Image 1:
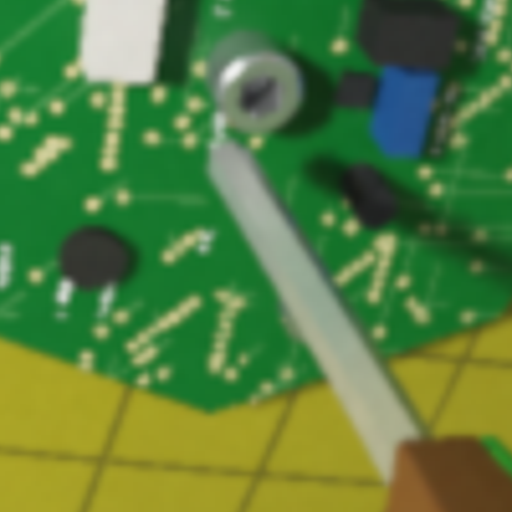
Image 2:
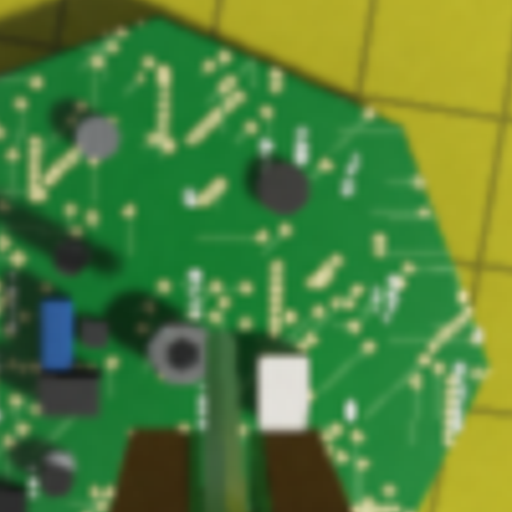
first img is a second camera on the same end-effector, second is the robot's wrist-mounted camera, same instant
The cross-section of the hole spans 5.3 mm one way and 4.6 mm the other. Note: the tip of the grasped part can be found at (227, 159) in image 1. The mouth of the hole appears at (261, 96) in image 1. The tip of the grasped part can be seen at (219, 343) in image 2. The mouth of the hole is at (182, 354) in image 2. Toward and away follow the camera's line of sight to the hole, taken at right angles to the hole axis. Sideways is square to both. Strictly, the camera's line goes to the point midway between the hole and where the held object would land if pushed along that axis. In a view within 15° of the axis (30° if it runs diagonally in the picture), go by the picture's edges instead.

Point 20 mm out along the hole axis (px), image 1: (319, 200)
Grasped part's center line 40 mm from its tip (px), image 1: (374, 398)
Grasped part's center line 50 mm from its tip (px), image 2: (225, 491)
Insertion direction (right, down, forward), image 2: [-0.06, 0.03, 1.00]
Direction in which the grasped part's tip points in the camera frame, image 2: [-0.03, -0.04, 1.00]
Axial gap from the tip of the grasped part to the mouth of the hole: 7 mm
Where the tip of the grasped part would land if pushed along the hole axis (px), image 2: (217, 332)
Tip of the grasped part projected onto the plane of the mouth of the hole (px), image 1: (211, 124)
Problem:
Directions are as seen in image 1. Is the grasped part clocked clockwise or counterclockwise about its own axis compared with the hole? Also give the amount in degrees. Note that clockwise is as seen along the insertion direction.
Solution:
Hard to tell from this view: probably between 4° clockwise and 28° counterclockwise. I'd look again from closer, or from another side.
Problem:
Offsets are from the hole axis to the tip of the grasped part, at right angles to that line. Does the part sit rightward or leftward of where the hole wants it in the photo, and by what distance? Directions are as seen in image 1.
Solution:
Leftward, 6 mm
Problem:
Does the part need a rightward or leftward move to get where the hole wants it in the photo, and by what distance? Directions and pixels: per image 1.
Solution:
Rightward, 6 mm
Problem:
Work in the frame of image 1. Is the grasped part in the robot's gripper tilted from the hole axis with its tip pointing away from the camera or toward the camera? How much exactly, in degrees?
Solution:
Away, 3°
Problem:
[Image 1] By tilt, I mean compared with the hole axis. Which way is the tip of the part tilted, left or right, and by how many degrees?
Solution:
Left, 4 degrees
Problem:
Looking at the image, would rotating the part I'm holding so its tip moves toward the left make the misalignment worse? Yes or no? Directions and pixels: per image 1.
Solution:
Yes
